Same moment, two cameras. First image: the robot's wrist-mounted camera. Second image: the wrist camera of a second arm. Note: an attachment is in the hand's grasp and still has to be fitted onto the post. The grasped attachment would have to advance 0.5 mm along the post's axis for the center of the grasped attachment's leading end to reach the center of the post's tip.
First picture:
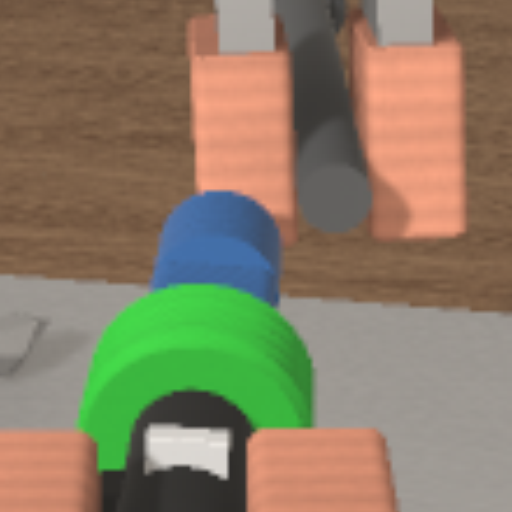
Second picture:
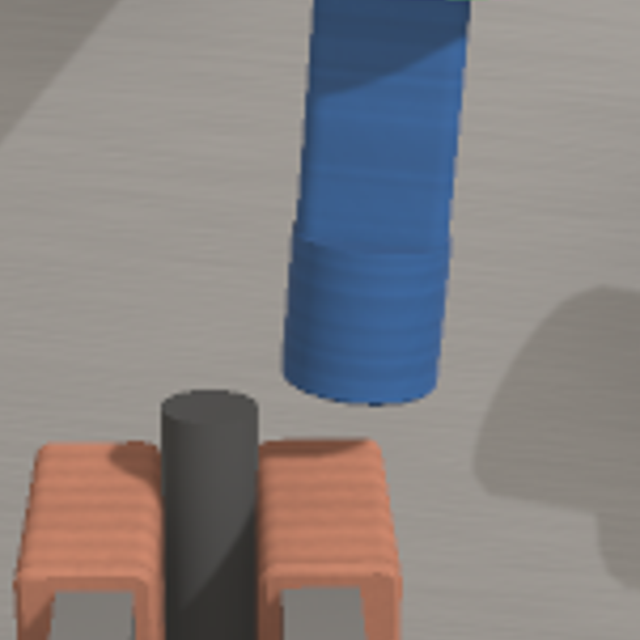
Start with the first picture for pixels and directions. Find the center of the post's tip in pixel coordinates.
[335, 198]

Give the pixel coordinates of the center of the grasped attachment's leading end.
[221, 245]

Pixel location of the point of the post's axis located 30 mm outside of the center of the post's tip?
[361, 342]

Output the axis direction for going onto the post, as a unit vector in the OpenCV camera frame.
[-0.01, -0.42, 0.91]

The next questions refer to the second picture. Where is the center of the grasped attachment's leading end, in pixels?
[358, 379]

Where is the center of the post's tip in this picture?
[209, 406]

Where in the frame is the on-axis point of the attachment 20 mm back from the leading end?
[384, 95]

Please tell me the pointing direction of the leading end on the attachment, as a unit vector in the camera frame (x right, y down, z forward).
[-0.06, 0.95, 0.30]

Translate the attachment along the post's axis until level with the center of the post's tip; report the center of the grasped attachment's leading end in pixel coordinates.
[358, 386]

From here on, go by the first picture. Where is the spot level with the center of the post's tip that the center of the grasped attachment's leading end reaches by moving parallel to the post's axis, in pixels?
[221, 243]

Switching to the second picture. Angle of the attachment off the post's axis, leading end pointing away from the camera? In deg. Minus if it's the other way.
0

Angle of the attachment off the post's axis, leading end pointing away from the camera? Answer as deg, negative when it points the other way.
0

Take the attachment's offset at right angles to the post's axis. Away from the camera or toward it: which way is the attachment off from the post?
away

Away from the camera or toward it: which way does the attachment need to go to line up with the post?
toward

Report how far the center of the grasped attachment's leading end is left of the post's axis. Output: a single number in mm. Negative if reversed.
-10.2

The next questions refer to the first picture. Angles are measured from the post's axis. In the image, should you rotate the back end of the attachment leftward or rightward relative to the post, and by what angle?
Rightward, 4°
